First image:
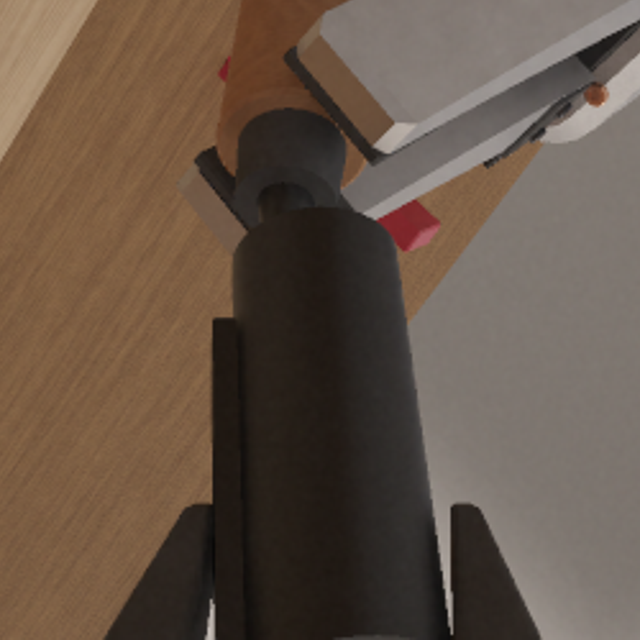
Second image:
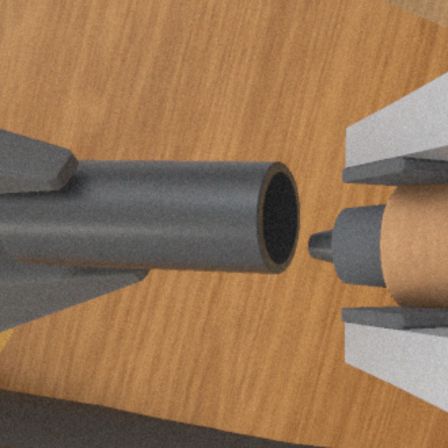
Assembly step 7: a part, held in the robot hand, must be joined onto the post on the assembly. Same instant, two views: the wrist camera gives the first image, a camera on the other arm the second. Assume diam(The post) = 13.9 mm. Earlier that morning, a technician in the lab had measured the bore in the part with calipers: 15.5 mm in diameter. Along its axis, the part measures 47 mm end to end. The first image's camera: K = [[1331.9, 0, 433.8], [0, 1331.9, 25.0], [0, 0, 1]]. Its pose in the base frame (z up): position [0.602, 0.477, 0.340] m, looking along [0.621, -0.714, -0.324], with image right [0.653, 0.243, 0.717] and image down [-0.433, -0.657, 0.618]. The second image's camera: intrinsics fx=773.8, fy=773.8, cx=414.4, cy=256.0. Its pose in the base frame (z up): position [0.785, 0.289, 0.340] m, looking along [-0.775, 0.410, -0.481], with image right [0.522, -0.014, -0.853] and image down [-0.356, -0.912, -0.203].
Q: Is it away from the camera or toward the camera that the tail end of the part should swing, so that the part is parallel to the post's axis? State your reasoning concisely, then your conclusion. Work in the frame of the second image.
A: Leading end at (280, 218)
30 mm back along its center line: (119, 214)
If it were straight, that would be at (134, 220)
The difference has a component of 16.2 px toward the camera
At about 3.9 px/mm, that's 16.2 / 3.9 = 4.2 mm
Its tail end leans asin(4.2 / 30) = 8° that way, so its leading end points away from the camera
Answer: away
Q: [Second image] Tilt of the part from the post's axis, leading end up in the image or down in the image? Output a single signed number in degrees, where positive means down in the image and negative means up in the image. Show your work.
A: Leading end at (280, 218)
30 mm back along its center line: (119, 214)
If it were straight, that would be at (134, 220)
The difference has a component of 6.3 px up in the image
At about 5.64 px/mm, that's 6.3 / 5.64 = 1.1 mm
Its tail end leans asin(1.1 / 30) = 2° that way, so its leading end points down in the image
Answer: +2
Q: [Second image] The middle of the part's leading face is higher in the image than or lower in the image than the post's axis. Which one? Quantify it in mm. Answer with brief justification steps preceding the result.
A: Leading end at (280, 218), post at (313, 246)
Gap along the axis ≈ 5.1 mm
Pushed straight on, it lands at (307, 217)
Its miss has a component of 28.4 px up in the image
Scale that way ≈ 6.03 px/mm
Offset = 28.4 / 6.03 = 4.7 mm
Answer: 4.7 mm higher
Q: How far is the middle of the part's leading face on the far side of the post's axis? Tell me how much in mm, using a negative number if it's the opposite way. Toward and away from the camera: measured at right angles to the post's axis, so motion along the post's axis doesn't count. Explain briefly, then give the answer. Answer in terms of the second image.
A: The second image: leading end at (280, 218), post at (313, 246)
The first image: leading end at (314, 259), post at (281, 241)
Let g be the gap along the axis, d the offset away from the second image's camera, and s the offset downward in the second image
s ≈ -4.7 mm
In the second image it looks 5.4 mm out along the axis: 0.89 g - 0.46 d - 0.01 s = 5.4
In the first image it looks 4.0 mm across the axis (right is positive): -0.87 d - 0.5 s = 4.0
Solving: g = 5.0 mm, d = -1.9 mm
Answer: -1.9
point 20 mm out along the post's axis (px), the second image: (212, 246)
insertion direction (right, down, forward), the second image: [0.94, 0.00, -0.34]
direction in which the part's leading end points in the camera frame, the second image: [0.98, 0.03, -0.21]
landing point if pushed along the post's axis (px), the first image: (317, 227)
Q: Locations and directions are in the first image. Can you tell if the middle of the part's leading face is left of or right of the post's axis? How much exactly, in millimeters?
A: 4.1 mm right
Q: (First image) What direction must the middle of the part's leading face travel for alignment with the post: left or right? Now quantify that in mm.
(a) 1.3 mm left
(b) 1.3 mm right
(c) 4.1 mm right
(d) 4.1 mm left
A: d
